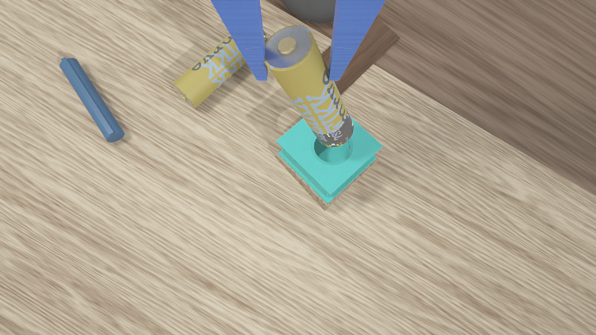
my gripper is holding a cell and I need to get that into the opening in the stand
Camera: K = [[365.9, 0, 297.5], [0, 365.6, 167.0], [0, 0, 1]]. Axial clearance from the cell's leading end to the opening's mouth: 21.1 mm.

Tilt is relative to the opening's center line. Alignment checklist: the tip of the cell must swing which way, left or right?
left

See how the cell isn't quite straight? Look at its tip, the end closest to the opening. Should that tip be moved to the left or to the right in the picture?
Left

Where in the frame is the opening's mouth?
(331, 145)

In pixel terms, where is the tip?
(334, 130)

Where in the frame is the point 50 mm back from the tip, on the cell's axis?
(304, 77)

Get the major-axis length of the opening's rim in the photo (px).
36 px

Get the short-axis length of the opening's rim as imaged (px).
32 px

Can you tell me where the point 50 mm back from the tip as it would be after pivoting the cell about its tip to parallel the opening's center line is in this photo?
(345, 77)

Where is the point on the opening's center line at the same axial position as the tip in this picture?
(335, 130)

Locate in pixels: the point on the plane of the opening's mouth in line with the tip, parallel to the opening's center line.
(331, 145)

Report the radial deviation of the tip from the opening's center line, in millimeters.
0.0 mm
